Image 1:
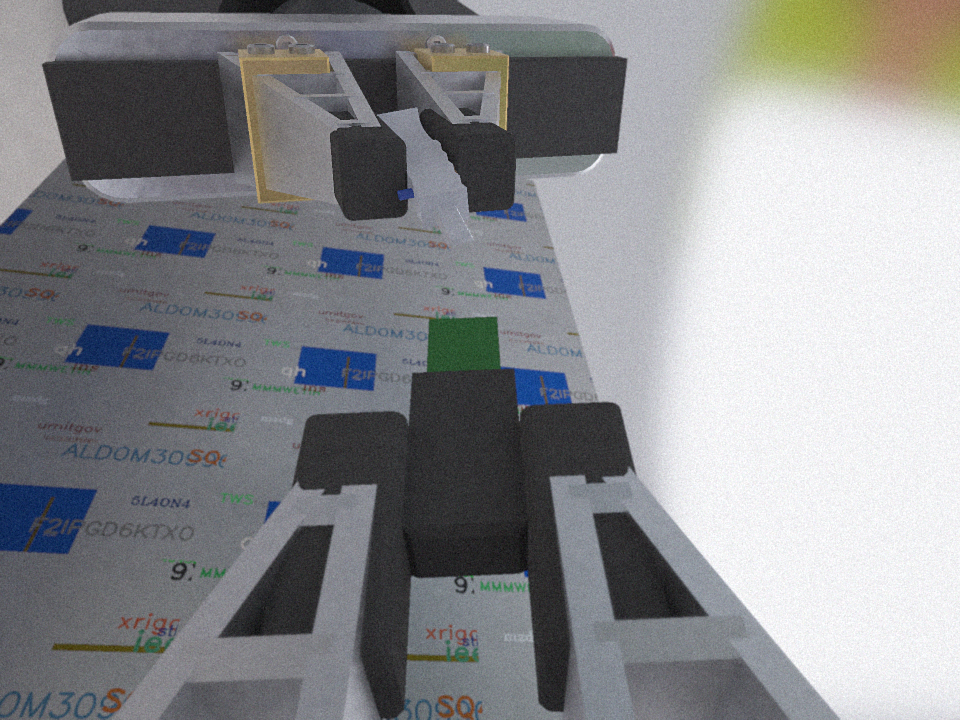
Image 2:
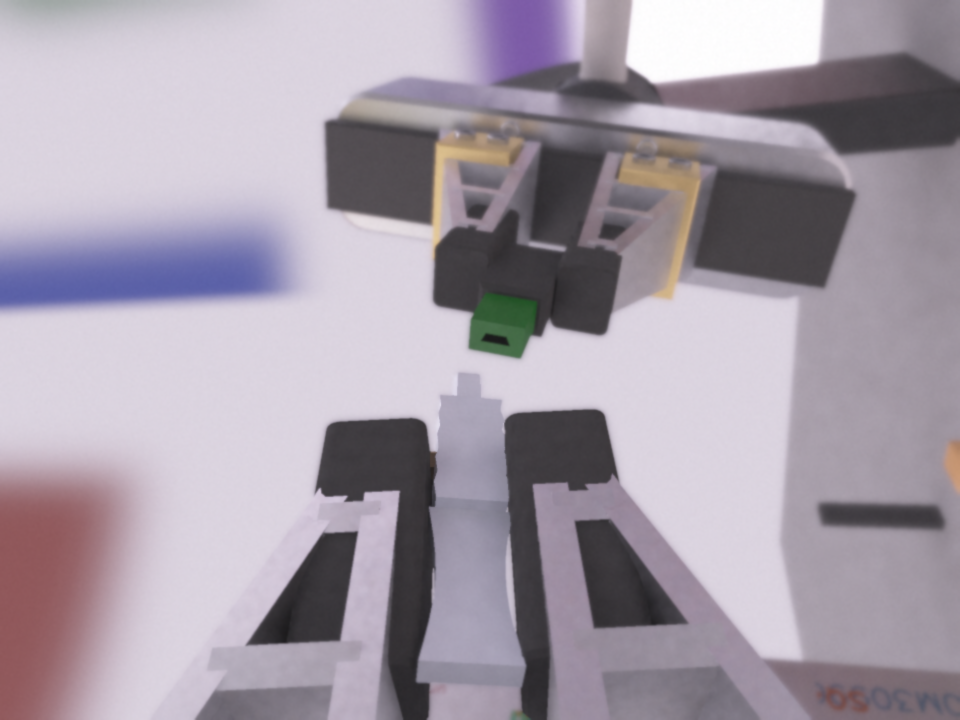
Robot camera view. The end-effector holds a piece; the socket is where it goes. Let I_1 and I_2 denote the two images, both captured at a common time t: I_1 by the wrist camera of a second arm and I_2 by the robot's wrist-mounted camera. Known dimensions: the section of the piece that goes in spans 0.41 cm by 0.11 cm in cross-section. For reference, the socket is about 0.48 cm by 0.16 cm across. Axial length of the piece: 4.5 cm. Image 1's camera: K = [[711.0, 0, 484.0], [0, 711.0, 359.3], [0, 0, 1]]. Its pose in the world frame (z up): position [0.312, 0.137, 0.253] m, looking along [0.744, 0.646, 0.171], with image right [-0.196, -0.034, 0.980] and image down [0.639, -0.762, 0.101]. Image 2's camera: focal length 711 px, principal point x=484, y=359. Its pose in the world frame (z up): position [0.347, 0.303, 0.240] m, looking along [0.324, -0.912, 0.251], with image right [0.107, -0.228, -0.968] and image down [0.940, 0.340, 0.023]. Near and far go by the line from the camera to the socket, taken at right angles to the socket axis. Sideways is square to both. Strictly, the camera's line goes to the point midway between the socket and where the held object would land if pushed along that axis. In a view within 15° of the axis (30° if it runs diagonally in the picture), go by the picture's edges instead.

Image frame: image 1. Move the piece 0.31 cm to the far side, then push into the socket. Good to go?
No. Tilt the piece's rear end 15 degrees right, pivoting on its leading end. Then make that move, and push it straight in.
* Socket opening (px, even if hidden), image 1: x=464, y=334
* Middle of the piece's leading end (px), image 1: x=461, y=240
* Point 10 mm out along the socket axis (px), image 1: x=463, y=288
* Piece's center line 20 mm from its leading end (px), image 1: x=428, y=178
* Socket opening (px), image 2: x=495, y=339
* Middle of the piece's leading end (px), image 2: x=468, y=375
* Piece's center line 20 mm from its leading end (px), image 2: x=469, y=469
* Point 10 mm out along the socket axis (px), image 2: x=479, y=369
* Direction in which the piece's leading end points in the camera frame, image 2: [-0.02, -0.49, 0.87]
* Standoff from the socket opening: 1.75 cm
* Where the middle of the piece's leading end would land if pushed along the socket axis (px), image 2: x=498, y=321
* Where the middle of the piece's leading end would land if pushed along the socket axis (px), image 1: x=462, y=315
